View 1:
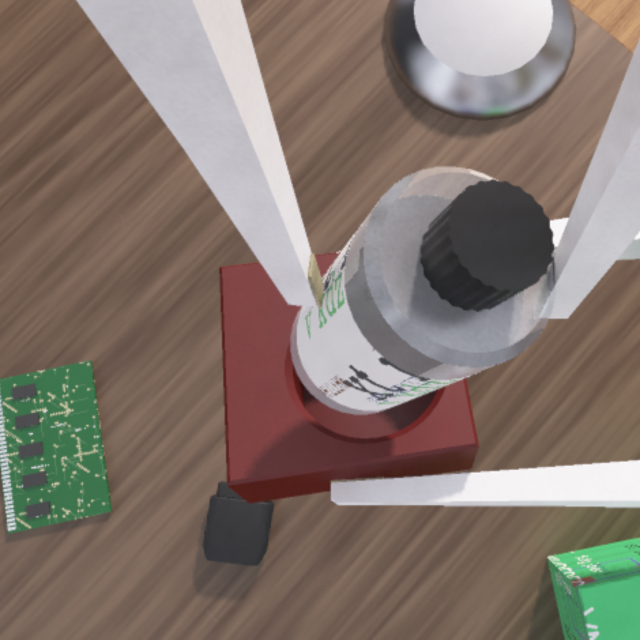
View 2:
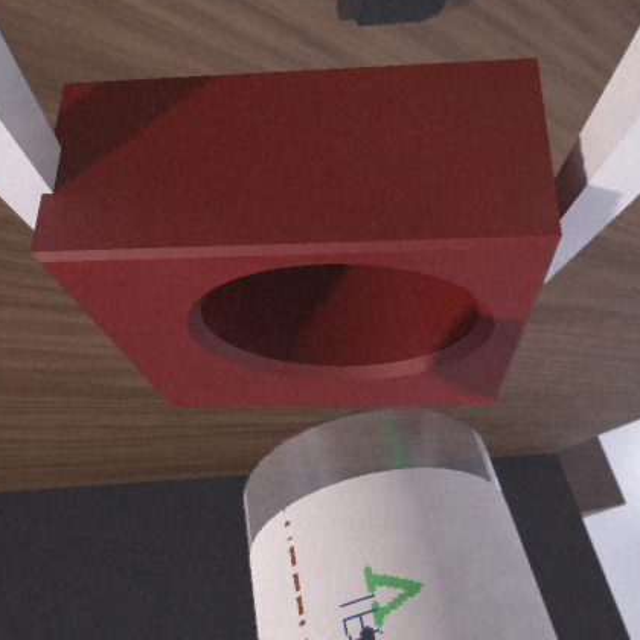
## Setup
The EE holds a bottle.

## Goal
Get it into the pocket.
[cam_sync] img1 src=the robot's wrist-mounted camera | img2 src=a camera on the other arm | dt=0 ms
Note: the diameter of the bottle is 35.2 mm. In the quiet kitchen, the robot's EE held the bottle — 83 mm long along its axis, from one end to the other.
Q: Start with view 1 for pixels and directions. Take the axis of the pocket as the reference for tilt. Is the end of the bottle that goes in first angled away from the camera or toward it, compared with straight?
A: away
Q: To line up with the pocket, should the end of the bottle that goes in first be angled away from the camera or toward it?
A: toward
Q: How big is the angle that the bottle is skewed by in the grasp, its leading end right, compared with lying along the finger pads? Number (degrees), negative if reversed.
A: -20
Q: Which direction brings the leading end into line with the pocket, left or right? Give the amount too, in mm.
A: 1.9 mm right
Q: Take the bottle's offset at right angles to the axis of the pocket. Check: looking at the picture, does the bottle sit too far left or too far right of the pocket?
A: Too far left
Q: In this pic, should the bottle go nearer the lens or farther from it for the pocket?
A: Farther
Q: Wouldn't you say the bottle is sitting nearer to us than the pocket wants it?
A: Yes
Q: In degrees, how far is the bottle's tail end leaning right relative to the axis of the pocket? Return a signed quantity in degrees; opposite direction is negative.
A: 17
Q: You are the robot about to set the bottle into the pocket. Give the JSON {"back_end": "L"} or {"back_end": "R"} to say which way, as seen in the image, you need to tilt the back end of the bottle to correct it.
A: {"back_end": "L"}
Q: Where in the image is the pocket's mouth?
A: x=367, y=362
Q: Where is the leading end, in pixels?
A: x=357, y=346
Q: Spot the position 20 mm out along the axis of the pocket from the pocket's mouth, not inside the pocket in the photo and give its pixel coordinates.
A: x=362, y=335
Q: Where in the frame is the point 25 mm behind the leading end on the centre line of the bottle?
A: x=386, y=324
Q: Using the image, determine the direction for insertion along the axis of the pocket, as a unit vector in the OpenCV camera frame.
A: [-0.02, 0.42, 0.91]
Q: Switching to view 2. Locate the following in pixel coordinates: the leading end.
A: x=363, y=470
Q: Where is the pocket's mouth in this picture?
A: x=339, y=332
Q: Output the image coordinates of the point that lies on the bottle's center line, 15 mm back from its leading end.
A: x=387, y=570
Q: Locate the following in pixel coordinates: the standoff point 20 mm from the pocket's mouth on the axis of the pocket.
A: x=338, y=461
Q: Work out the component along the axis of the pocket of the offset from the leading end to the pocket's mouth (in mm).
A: 20.9
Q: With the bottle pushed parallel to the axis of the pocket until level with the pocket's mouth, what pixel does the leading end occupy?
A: x=362, y=335
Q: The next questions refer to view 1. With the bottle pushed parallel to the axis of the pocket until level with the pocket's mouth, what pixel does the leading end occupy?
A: x=362, y=374
